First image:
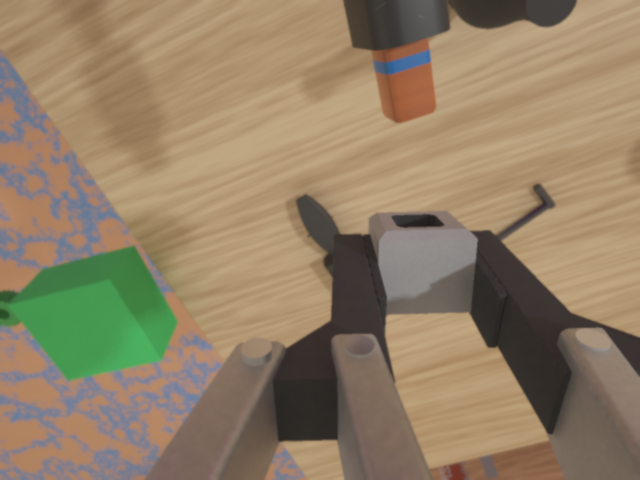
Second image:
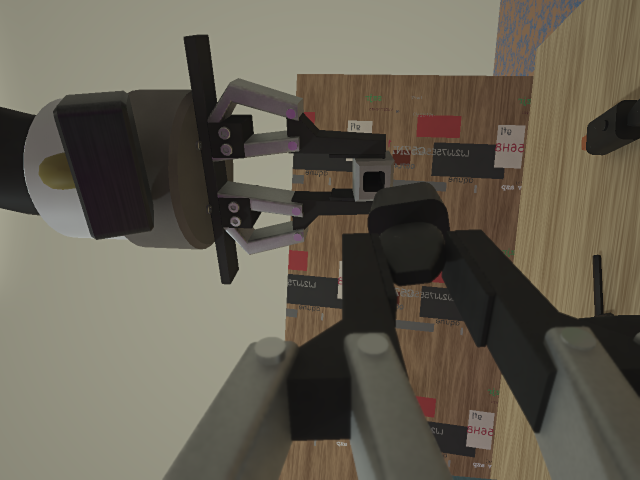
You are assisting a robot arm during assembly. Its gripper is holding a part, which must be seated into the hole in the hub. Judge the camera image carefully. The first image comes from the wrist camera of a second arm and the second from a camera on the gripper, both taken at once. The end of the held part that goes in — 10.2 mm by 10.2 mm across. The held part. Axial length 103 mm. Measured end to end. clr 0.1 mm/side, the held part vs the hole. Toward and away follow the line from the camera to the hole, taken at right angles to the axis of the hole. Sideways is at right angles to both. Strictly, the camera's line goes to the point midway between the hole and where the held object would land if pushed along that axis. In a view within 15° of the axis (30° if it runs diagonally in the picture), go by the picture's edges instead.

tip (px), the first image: [409, 114]
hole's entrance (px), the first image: [416, 220]
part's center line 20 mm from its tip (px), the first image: [394, 20]
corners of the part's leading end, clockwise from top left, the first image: [384, 116], [419, 105], [436, 111], [398, 124]
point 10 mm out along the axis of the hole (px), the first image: [419, 176]
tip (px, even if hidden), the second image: [404, 198]
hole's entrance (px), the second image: [373, 181]
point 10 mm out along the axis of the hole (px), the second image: [376, 189]
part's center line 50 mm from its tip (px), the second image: [407, 223]
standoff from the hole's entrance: 23 mm
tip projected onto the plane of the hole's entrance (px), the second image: [396, 180]
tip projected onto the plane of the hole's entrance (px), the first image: [405, 208]

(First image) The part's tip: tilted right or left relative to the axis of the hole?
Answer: right

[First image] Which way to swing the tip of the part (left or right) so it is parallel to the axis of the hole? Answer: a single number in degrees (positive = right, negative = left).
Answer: -11

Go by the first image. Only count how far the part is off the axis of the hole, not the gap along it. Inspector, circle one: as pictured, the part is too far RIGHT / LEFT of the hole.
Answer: Left

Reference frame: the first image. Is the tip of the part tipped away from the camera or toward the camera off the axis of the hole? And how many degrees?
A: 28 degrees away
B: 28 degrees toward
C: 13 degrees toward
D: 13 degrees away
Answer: D

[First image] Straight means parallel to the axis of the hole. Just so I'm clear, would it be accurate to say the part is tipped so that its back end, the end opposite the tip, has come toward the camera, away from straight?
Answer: Yes

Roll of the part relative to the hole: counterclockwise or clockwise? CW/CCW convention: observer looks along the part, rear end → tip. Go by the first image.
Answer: counterclockwise

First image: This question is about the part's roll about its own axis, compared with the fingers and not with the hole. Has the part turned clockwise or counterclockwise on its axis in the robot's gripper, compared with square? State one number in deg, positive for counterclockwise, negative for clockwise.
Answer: 9

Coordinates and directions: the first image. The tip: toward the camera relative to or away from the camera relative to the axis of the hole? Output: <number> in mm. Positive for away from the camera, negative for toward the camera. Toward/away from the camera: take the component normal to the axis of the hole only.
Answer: 10

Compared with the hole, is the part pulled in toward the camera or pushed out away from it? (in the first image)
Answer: Pushed out
